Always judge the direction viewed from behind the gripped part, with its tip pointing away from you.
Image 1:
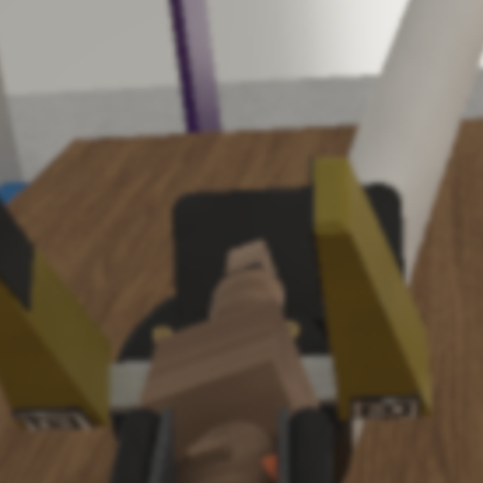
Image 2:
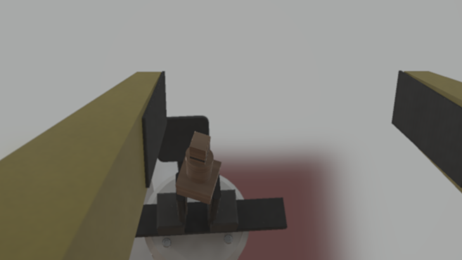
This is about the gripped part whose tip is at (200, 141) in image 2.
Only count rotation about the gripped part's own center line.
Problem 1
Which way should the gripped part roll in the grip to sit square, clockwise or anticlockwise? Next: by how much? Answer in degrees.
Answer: 21 degrees clockwise

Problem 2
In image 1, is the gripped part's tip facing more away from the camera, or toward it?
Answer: away

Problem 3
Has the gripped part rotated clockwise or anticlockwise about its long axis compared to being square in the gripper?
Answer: anticlockwise

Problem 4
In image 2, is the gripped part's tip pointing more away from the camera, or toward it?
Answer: toward
